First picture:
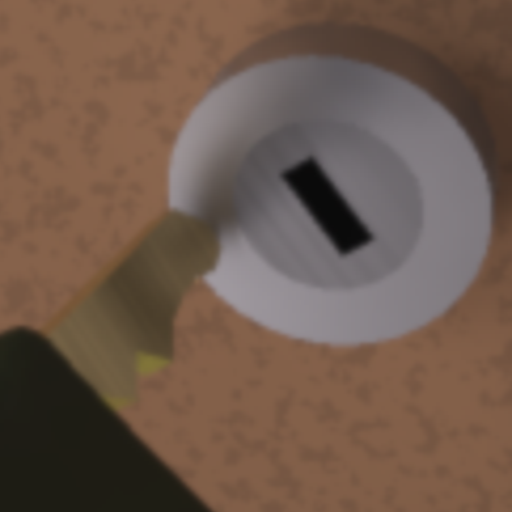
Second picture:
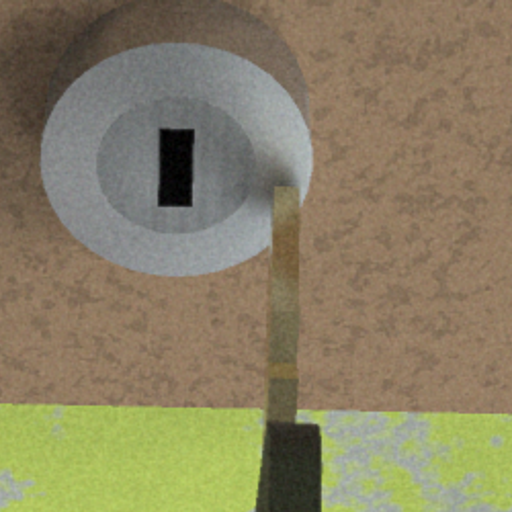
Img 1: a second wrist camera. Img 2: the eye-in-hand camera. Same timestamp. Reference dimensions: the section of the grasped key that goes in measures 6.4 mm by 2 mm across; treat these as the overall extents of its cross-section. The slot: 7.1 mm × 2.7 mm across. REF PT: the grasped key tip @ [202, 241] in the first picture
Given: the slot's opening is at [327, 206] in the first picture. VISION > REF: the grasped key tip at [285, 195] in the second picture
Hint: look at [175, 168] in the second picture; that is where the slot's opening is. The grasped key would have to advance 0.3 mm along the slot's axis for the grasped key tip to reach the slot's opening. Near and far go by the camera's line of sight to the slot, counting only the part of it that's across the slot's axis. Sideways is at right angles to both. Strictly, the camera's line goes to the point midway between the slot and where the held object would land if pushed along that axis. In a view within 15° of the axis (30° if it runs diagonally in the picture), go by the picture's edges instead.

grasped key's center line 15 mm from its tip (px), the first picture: [128, 325]
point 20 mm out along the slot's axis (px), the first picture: [268, 367]
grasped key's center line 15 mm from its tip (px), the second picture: [282, 342]
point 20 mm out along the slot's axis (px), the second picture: [169, 342]
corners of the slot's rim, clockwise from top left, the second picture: [158, 127], [194, 128], [192, 206], [158, 206]
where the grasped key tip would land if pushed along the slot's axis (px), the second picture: [285, 193]
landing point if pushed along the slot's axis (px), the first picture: [203, 239]
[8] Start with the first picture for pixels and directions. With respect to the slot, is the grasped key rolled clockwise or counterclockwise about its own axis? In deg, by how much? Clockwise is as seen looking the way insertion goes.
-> 1° clockwise
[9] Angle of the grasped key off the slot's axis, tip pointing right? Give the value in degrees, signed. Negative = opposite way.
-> 5
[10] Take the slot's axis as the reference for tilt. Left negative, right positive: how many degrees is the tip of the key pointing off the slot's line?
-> 5°
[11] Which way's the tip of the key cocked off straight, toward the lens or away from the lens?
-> Away
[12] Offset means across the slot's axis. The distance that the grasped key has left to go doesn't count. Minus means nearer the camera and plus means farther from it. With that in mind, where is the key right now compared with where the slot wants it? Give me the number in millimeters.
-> +6.1 mm
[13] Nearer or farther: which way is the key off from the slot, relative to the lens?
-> Farther
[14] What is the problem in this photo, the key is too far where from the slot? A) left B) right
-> A
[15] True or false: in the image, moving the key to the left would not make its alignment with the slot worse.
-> False
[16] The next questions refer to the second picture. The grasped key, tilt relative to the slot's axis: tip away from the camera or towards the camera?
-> towards
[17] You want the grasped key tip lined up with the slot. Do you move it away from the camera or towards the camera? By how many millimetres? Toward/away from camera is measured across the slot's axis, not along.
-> 2.5 mm towards
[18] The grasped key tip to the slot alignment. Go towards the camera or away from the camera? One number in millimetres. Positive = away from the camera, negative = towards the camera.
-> -2.5
